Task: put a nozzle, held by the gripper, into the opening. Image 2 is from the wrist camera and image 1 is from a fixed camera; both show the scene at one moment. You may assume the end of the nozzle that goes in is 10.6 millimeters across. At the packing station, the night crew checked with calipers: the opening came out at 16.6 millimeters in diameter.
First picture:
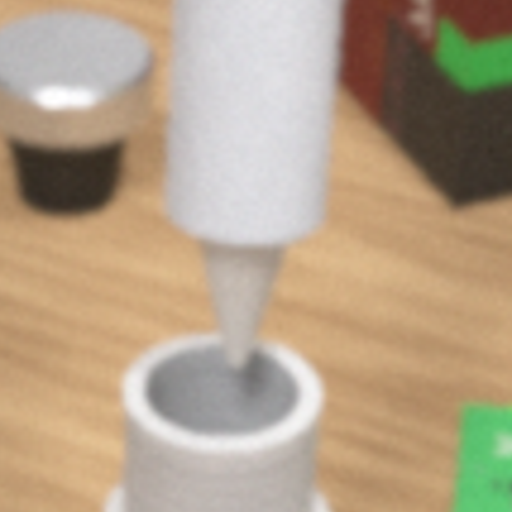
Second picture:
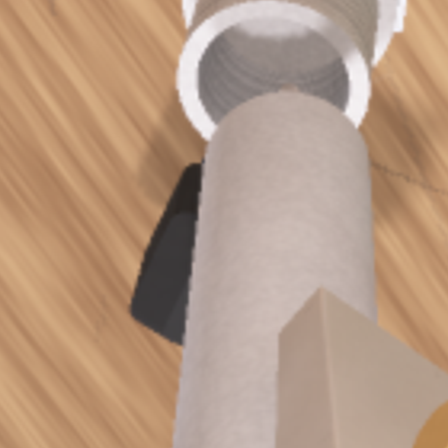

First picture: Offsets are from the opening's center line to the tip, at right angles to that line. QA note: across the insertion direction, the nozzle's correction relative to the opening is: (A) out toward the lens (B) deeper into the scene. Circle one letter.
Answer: A

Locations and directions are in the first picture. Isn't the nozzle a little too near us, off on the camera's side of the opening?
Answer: No

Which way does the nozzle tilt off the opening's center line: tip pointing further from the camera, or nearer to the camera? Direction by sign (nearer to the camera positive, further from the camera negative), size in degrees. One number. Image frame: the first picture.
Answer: 8

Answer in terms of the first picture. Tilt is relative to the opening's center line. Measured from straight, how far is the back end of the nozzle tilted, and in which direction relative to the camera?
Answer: 8°, away from the camera
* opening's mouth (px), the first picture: (222, 390)
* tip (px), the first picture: (236, 362)
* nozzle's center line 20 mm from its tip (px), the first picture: (246, 185)
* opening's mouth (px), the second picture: (273, 84)
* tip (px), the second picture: (289, 92)
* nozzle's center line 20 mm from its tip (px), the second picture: (286, 180)
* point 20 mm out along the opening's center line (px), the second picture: (251, 191)
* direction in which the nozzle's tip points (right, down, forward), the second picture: [0.01, -0.29, 0.96]
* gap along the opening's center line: 0.2 cm
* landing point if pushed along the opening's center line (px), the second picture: (291, 80)
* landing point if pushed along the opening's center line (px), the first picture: (235, 381)
